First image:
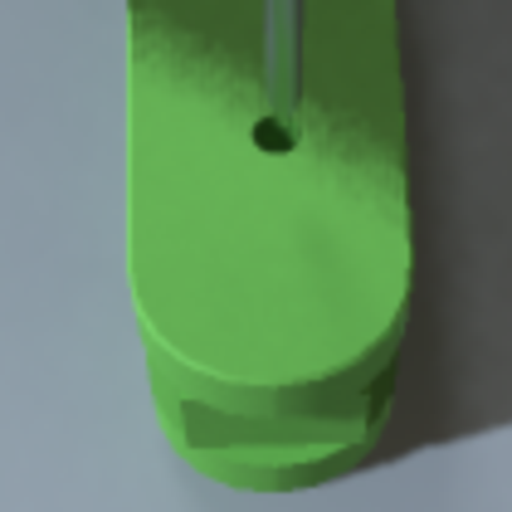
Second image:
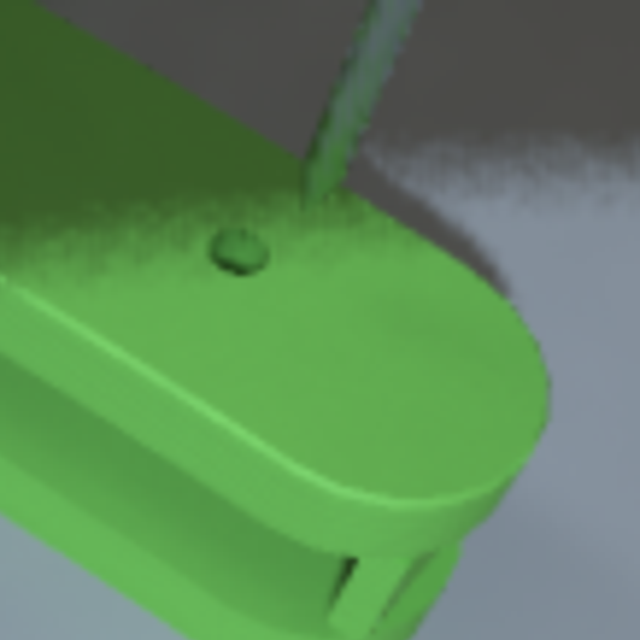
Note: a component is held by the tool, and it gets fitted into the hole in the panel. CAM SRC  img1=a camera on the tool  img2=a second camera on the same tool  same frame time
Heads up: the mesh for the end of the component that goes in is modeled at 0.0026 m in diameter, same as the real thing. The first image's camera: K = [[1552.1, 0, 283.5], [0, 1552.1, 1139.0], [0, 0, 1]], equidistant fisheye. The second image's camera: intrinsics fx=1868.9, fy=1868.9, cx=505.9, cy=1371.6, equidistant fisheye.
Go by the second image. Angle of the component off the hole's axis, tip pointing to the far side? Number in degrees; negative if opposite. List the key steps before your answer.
Tip at [306, 211]
10 mm back along its center line: [351, 103]
If it were straight, that would be at [351, 103]
The difference has a component of 0.0 px to the far side
At about 11.6 px/mm, that's 0.0 / 11.6 = 0.0 mm
Its top leans asin(0.0 / 10) = 0° that way
Final answer: 0
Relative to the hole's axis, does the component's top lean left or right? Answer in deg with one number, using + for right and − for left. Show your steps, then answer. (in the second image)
Tip at [306, 211]
10 mm back along its center line: [351, 103]
If it were straight, that would be at [351, 103]
The difference has a component of 0.0 px left
At about 17.83 px/mm, that's 0.0 / 17.83 = 0.0 mm
Its top leans asin(0.0 / 10) = 0° that way
Final answer: 0
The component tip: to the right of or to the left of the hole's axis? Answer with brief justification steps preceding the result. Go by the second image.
Tip at [306, 211], hole at [238, 251]
Gap along the axis ≈ 6.2 mm
Pushed straight in, it lands at [281, 272]
Its miss has a component of 47.6 px right
Scale that way ≈ 15.85 px/mm
Offset = 47.6 / 15.85 = 3.0 mm
Final answer: right
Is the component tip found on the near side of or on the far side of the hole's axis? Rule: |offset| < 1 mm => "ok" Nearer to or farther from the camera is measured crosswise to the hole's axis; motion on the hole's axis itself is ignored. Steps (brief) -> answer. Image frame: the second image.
The second image: tip at [306, 211], hole at [238, 251]
The first image: tip at [284, 123], hole at [276, 134]
Let g be the gap along the axis, d the offset away from the second image's camera, and s the offset to the right in the second image
s ≈ 3.0 mm
In the second image it looks 3.6 mm out along the axis: 0.67 g + 0.75 d - 0.01 s = 3.6
In the first image it looks 0.5 mm across the axis (right is positive): 0.93 d + 0.36 s = 0.5
Solving: g = 6.1 mm, d = -0.6 mm
Final answer: ok
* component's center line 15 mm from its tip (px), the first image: [284, 7]
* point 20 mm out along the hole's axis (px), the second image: [321, 34]
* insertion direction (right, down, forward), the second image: [-0.33, 0.11, 0.94]
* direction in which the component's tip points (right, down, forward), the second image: [-0.33, 0.11, 0.94]
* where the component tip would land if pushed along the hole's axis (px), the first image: [284, 165]
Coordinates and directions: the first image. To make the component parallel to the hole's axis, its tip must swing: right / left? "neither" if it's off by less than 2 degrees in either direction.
neither
